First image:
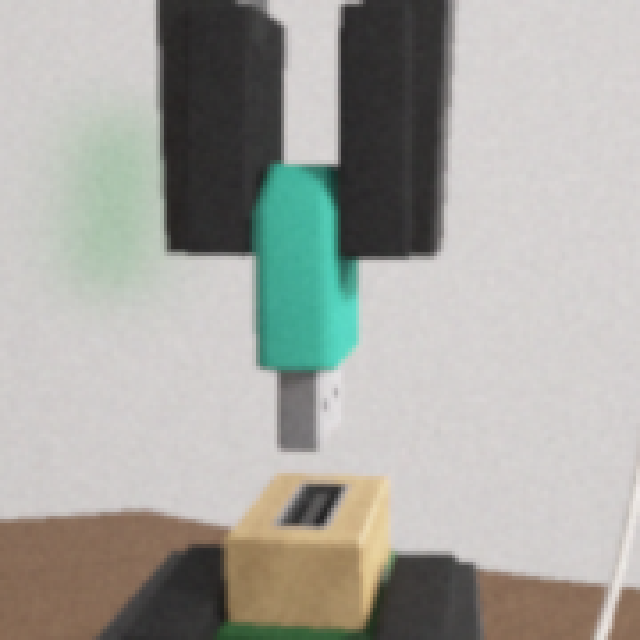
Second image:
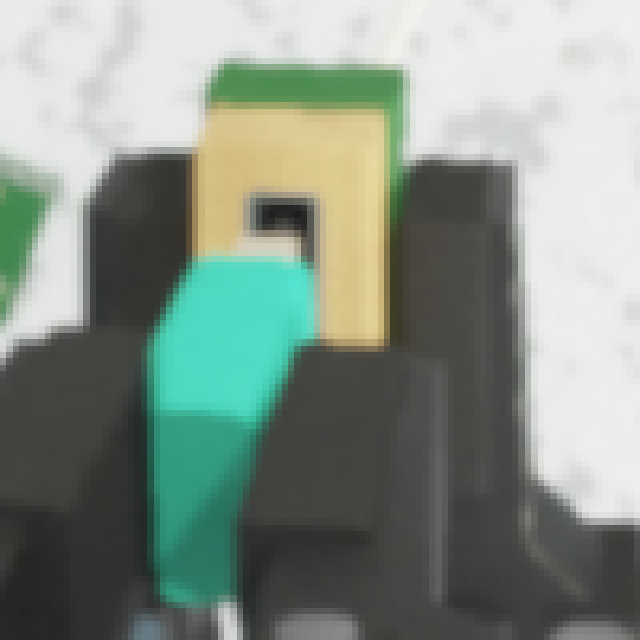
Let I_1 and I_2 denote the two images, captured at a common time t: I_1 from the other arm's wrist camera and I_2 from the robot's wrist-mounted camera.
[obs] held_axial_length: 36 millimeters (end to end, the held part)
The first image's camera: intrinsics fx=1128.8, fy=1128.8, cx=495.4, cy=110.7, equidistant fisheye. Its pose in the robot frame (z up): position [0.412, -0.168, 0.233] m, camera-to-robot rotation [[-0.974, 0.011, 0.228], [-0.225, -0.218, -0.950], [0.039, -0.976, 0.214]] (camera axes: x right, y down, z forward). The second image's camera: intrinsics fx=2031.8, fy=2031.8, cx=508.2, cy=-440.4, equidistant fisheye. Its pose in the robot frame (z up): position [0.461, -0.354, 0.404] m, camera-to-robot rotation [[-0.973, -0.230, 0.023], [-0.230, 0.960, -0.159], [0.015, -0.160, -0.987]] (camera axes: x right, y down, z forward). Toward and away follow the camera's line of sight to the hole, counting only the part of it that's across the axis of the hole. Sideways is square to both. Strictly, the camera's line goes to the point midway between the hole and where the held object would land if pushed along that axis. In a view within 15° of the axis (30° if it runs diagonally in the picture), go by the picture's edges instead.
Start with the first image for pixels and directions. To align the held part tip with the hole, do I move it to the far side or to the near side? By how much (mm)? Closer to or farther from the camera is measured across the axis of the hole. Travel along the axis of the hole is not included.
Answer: 0.0 mm
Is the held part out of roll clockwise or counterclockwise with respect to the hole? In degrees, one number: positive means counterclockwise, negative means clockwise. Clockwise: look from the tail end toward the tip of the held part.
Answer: 0
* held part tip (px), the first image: (312, 434)
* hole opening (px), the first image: (313, 504)
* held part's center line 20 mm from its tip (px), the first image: (309, 285)
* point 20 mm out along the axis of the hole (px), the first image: (310, 359)
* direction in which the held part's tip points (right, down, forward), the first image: [0.00, 1.00, -0.05]
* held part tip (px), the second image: (269, 334)
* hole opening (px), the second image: (283, 296)
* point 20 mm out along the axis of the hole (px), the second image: (253, 377)
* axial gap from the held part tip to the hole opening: 9.8 mm
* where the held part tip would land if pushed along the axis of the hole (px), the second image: (283, 296)
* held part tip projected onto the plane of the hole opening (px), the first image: (313, 504)
